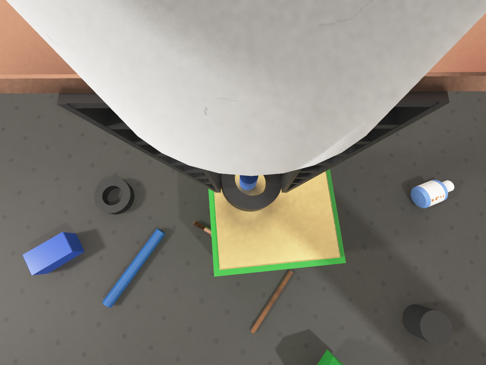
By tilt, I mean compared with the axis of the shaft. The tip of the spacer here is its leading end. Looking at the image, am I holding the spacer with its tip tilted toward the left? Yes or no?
Yes
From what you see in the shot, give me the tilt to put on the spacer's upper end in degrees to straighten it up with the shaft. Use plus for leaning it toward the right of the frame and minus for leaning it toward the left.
-5°
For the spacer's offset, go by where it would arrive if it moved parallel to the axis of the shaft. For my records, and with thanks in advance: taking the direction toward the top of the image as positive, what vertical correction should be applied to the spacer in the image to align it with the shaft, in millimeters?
+6.2 mm
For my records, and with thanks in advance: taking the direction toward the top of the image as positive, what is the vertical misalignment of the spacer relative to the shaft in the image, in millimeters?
-6.2 mm
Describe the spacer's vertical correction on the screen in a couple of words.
Move it up
